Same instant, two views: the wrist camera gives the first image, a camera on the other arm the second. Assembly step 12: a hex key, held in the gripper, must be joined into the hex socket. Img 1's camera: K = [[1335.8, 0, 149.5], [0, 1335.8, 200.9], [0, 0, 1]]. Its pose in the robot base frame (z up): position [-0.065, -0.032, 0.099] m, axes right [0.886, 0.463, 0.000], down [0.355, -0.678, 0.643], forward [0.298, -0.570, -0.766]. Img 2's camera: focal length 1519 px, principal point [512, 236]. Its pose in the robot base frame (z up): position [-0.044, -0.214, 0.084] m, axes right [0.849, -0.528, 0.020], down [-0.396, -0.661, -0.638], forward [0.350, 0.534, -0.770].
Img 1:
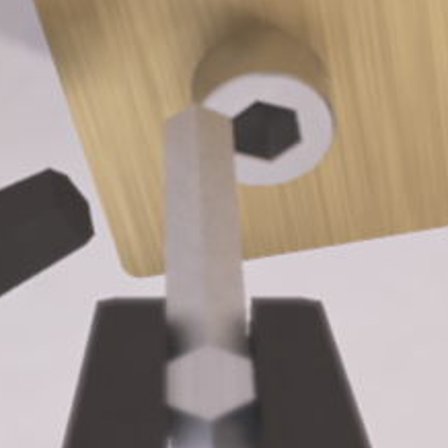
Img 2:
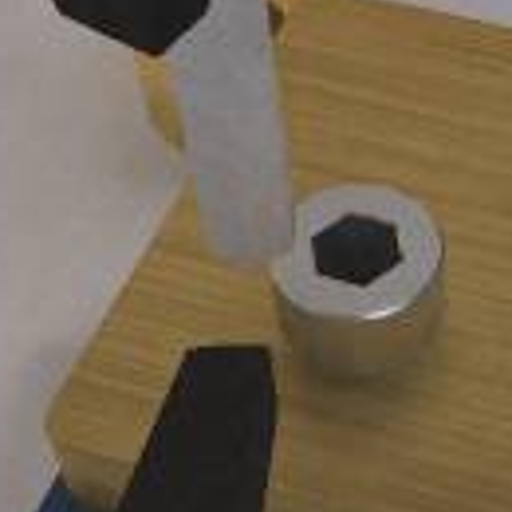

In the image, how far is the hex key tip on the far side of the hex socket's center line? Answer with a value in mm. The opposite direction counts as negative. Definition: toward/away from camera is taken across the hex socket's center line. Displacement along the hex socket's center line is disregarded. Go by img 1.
-6.7
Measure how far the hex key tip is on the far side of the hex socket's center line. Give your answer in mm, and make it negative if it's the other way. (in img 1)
-6.7
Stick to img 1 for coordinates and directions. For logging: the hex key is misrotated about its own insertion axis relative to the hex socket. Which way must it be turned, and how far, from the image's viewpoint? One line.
counterclockwise 8 degrees
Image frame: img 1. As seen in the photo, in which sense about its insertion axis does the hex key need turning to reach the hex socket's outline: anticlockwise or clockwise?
anticlockwise
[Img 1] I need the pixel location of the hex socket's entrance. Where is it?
[264, 132]
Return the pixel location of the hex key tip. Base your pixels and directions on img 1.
[198, 131]
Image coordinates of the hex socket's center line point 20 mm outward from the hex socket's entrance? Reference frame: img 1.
[274, 232]
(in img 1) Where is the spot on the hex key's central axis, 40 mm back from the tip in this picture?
[208, 367]
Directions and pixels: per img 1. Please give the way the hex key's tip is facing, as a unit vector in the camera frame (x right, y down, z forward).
[0.00, -0.64, 0.77]
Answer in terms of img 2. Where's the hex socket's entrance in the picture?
[356, 247]
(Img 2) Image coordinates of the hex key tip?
[253, 236]
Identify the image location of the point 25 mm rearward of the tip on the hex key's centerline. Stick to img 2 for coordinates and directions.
[221, 55]
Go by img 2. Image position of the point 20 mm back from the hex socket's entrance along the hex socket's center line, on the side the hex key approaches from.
[344, 116]
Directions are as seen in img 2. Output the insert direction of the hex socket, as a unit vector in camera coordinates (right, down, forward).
[-0.02, 0.64, 0.77]
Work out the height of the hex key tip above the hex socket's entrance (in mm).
7.5 mm
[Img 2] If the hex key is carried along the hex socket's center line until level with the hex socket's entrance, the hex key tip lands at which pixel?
[261, 282]
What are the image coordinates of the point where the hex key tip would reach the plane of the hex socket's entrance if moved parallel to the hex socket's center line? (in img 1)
[196, 96]
